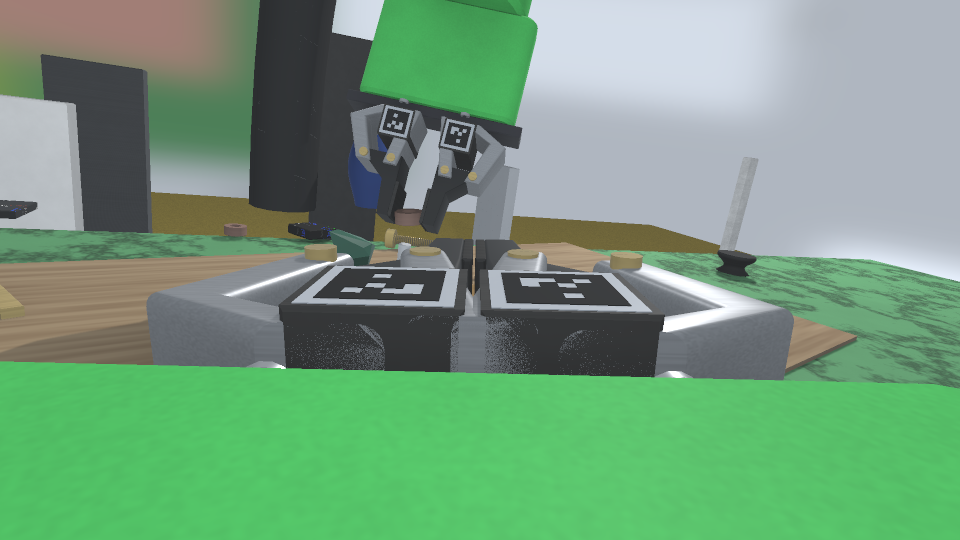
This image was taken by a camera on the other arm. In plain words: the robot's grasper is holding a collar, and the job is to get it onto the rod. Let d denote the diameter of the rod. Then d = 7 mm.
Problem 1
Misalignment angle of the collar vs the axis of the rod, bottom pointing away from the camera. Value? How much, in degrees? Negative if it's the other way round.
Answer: +1
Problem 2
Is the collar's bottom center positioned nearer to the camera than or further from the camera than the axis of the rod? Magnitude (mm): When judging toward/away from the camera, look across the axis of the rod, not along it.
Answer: Hard to tell from this view: somewhere between 7.0 mm nearer and 4.0 mm further. I'd look again from closer, or from another side.
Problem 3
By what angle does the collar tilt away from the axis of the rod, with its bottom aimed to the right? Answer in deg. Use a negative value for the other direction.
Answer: +7
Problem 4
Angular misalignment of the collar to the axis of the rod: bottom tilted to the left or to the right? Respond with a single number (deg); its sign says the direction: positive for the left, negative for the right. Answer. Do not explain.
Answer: -7
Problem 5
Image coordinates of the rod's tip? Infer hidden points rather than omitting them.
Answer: [405, 243]
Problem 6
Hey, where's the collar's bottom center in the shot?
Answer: [409, 223]
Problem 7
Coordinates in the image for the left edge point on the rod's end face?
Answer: [399, 243]
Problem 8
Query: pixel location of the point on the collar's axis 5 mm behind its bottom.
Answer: [409, 214]
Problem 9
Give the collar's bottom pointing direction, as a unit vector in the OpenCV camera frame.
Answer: [-0.01, 0.96, 0.29]
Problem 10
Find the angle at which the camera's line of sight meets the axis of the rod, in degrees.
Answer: 77°
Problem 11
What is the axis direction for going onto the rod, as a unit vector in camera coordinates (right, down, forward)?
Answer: [-0.13, 0.96, 0.25]
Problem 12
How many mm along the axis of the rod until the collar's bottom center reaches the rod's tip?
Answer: 12.2 mm
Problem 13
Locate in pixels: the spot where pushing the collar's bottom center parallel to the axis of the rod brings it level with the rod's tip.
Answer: [407, 245]
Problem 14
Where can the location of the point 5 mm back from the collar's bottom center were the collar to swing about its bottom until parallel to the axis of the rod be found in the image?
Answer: [410, 214]
